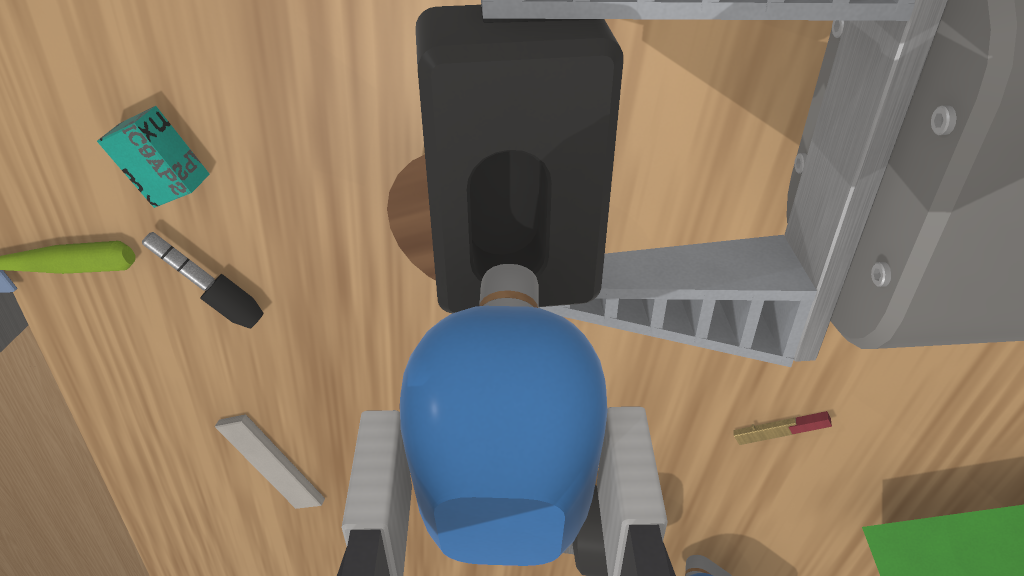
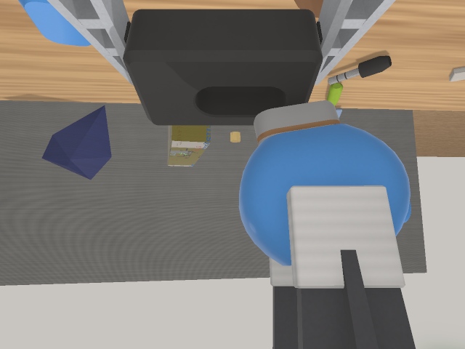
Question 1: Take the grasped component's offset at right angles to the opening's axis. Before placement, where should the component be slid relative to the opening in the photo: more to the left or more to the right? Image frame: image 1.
It should be slid more to the right.
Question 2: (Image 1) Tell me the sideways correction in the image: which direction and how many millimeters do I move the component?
Right, 2.9 mm
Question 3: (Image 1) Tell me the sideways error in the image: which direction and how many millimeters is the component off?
Left, 2.9 mm
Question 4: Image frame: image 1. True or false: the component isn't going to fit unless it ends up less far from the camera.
True
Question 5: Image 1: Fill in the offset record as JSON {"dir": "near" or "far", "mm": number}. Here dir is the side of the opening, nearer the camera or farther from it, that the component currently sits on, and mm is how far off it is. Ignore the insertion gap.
{"dir": "far", "mm": 17.4}
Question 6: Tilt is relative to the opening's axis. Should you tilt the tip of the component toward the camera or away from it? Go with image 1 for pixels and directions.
away
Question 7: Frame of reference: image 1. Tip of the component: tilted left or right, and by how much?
Right by 10°
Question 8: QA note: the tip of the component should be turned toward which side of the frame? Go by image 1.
Left
